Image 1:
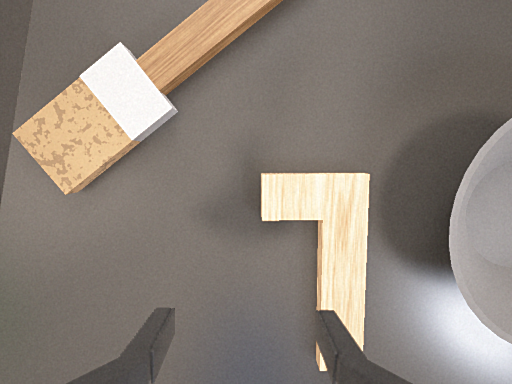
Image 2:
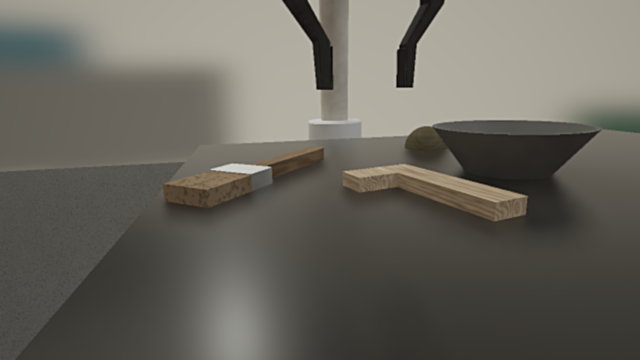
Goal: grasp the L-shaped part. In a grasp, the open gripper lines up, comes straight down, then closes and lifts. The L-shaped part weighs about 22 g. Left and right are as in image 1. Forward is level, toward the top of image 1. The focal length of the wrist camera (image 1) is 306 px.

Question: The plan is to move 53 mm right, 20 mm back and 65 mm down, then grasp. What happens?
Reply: It's held firmly, and lifts cleanly.

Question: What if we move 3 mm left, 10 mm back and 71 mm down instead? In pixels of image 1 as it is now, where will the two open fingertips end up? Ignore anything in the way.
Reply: [200, 271] and [283, 273]

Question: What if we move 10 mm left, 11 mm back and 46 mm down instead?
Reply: [177, 292] and [274, 294]

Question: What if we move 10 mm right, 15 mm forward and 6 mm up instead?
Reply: [199, 285] and [350, 287]

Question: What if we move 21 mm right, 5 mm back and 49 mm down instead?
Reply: [241, 278] and [335, 279]
